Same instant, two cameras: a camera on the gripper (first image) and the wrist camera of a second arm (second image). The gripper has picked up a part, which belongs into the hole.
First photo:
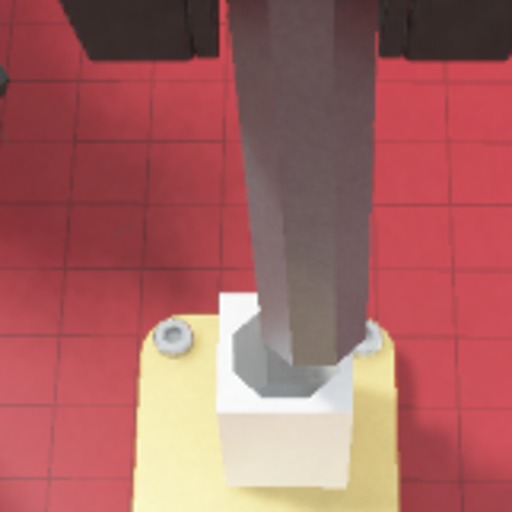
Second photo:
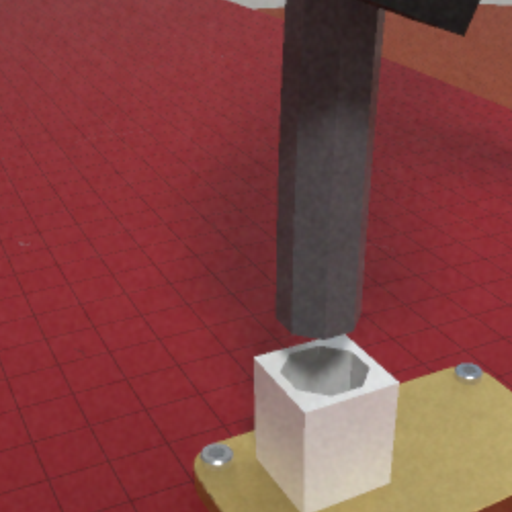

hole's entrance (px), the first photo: [285, 352]
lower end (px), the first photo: [314, 320]
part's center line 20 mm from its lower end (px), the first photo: [310, 221]
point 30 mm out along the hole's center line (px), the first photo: [282, 213]
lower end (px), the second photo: [318, 316]
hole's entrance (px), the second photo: [325, 369]
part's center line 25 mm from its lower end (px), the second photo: [324, 185]
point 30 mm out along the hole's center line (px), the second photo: [332, 214]
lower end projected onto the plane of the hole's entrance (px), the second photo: [317, 358]
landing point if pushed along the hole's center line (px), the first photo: [313, 356]
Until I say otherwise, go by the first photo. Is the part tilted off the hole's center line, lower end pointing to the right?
yes
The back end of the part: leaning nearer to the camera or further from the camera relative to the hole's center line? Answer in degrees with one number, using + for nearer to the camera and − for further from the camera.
-1
